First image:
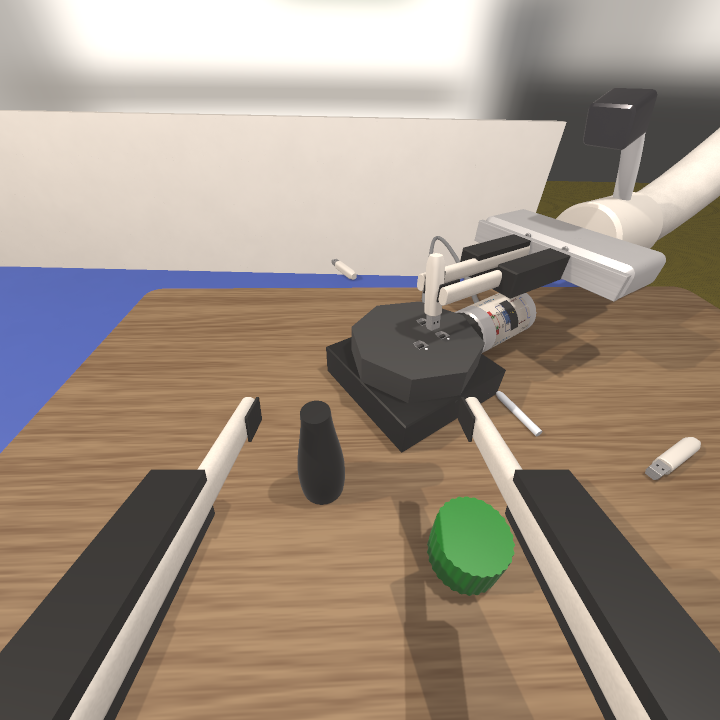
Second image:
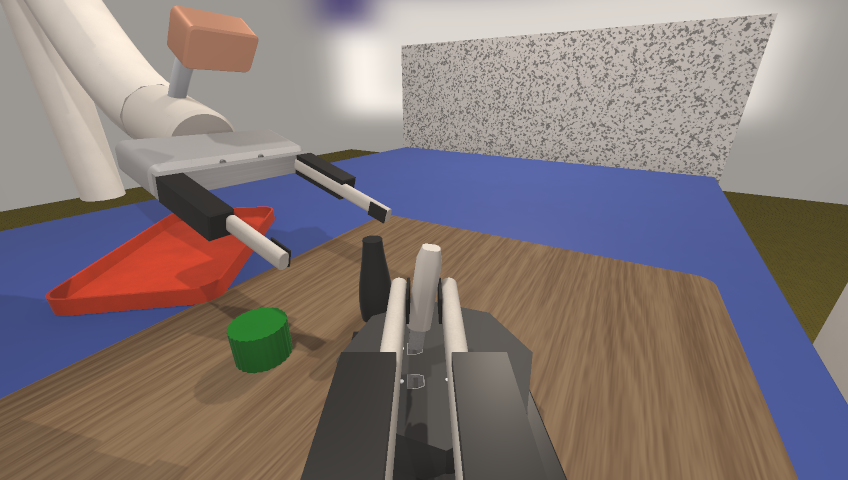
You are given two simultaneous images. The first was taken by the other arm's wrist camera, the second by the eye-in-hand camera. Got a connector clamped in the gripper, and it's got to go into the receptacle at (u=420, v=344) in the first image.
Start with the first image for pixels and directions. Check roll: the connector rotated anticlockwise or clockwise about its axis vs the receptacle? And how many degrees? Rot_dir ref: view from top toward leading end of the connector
clockwise, 3°
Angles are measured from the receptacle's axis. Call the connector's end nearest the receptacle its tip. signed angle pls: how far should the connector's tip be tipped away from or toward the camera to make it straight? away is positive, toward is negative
+5°
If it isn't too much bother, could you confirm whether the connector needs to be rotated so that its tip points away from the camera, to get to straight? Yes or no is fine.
Yes
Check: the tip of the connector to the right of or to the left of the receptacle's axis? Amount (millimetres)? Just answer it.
right, 6.5 mm
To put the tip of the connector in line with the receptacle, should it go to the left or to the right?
left
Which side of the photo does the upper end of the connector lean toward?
The left.
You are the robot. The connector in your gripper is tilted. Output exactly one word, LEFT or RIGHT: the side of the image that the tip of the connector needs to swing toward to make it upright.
LEFT
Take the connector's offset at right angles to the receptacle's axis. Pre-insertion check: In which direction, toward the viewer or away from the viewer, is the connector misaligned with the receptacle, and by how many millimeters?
Away from the viewer, 7.9 mm
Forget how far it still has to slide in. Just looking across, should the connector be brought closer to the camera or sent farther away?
closer
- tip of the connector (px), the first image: (432, 327)
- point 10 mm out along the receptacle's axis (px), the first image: (421, 333)
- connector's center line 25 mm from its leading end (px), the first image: (433, 296)
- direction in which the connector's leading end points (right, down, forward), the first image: [0.07, 0.83, 0.56]
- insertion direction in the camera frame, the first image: [-0.01, 0.76, 0.65]
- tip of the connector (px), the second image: (415, 344)
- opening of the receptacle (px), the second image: (414, 348)
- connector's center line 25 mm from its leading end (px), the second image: (422, 302)
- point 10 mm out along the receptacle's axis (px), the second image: (414, 333)
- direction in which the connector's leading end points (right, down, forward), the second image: [-0.14, 0.91, 0.38]
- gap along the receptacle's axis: 11.3 mm
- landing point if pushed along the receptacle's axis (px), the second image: (415, 362)
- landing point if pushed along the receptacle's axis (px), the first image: (429, 339)
